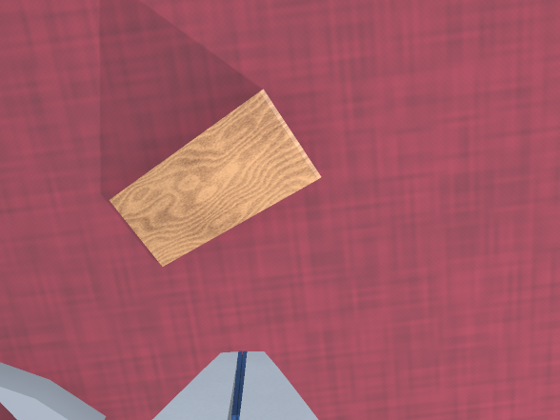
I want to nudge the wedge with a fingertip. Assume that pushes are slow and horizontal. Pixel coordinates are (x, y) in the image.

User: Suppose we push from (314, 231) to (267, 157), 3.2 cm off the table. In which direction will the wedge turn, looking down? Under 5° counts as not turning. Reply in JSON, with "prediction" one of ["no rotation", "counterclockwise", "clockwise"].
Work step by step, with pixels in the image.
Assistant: In the image, it goes mostly up.
The center of mass is at (231, 170). Projected to the push's height, it's at (229, 175).
The push's line passes right of the center of mass.
Pushing up, right of the center of mass, turns it counterclockwise.
Answer: {"prediction": "counterclockwise"}
